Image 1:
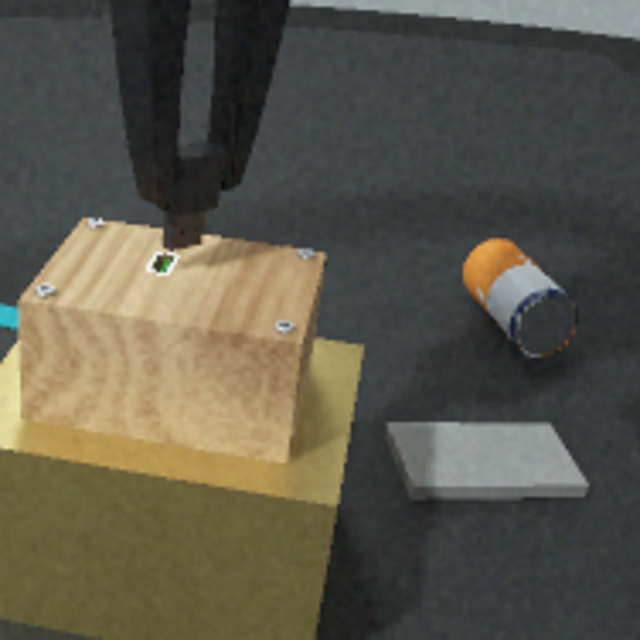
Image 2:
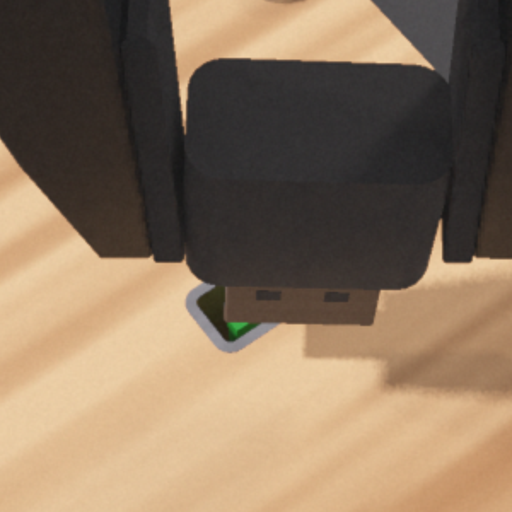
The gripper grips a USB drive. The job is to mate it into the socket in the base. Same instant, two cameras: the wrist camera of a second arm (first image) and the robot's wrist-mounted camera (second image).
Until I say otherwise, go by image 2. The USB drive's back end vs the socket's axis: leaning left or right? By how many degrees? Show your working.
Tip at (299, 299)
20 mm back along its center line: (312, 184)
If it were straight, that would be at (299, 174)
The difference has a component of 13.3 px right
At about 14.07 px/mm, that's 13.3 / 14.07 = 0.9 mm
Its back end leans asin(0.9 / 20) = 3° that way, so its tip points left
=> Right, 3°

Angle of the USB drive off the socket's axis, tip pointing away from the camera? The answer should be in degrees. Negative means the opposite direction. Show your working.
If it were straight, the USB drive would be seen about 27° from end-on
It's seen about 24° from end-on
Its back end leans 27 - 24 = 3° towards the camera, so its tip points away from the camera
=> 3

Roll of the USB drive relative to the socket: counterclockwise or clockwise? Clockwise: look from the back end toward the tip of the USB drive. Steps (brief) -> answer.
Across its tip, its midline runs from (224, 298) to (373, 301)
Matched to the socket, that would run from (238, 339) to (358, 261)
So it's rolled about 37° clockwise
=> Clockwise

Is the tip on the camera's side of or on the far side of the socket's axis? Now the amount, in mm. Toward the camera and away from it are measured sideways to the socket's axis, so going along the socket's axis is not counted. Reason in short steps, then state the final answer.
Image 2: tip at (299, 299), socket at (271, 283)
Image 1: tip at (181, 245), socket at (162, 263)
Let g be the gap along the axis, d the offset away from image 2's camera, and s the offset to the right in image 2
s ≈ 2.3 mm
In image 2 it looks -1.4 mm out along the axis: 0.46 g + 0.89 d - 0.01 s = -1.4
In image 1 it looks 5.4 mm out along the axis: 0.91 g + 0.3 d + 0.28 s = 5.4
Solving: g = 6.9 mm, d = -5.1 mm
=> Camera's side, 5.1 mm
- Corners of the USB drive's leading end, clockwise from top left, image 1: (160, 246), (191, 239), (202, 244), (170, 252)
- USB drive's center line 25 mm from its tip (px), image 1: (193, 163)
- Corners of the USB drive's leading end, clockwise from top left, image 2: (225, 272), (372, 276), (373, 327), (224, 323)
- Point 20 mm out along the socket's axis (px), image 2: (268, 163)
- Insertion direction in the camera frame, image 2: [-0.03, 0.50, 0.87]
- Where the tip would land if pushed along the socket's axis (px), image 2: (299, 336)
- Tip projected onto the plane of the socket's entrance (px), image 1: (180, 267)

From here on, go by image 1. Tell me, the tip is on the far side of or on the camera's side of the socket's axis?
Camera's side

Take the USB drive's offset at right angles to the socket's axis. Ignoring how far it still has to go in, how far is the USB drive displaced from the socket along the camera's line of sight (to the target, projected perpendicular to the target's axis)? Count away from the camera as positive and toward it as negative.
-2.1 mm
